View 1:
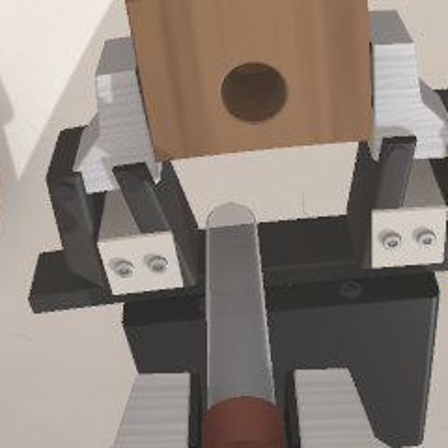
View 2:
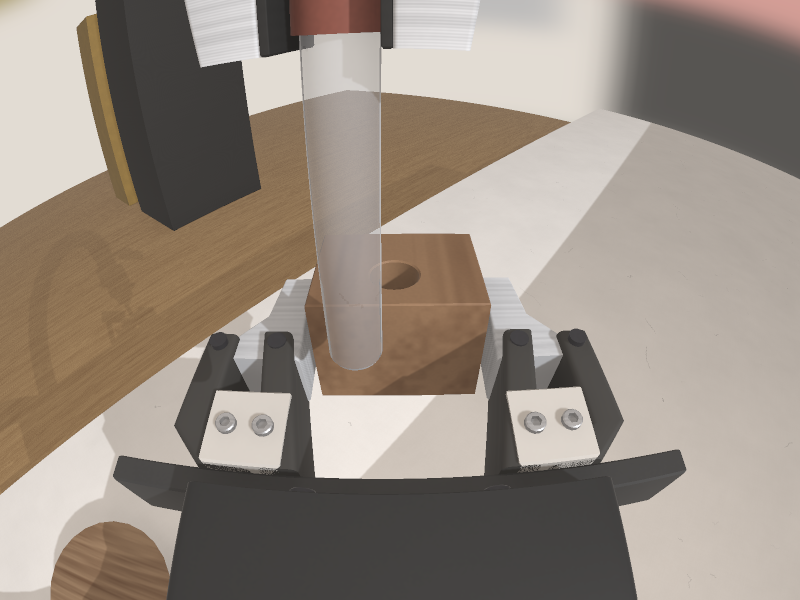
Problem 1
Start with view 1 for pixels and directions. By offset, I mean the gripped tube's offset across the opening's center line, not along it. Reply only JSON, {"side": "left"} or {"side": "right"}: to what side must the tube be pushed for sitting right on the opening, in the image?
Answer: {"side": "right"}
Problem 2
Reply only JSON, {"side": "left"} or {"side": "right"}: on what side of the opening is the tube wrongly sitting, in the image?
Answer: {"side": "left"}
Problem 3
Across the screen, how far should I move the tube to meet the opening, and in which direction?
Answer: 5 mm to the right
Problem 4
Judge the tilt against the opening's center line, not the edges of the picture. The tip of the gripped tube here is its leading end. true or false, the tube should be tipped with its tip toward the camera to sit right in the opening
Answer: false
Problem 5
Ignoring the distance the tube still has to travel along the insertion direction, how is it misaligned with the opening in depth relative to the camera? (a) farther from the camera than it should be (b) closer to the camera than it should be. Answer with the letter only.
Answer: a
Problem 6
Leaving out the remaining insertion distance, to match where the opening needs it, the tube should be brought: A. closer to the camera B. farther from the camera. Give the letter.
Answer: A
